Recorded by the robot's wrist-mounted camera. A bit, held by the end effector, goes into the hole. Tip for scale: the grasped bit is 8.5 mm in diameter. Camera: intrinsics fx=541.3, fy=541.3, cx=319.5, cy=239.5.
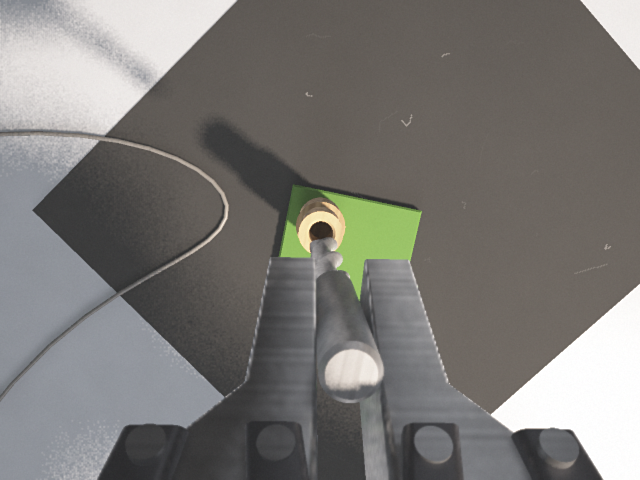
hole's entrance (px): [320, 233]
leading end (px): [323, 245]
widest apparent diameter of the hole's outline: 25 px
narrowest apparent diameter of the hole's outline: 24 px
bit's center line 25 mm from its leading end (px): [327, 262]
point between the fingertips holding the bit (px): [336, 303]
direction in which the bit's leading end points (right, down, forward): [-0.03, -0.16, 0.99]
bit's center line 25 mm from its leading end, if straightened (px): [324, 259]
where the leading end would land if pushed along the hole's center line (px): [322, 232]
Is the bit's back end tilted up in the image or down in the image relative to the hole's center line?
down
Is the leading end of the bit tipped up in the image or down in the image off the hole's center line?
up
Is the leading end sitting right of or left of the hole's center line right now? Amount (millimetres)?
0.5 mm right
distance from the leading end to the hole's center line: 0.7 mm
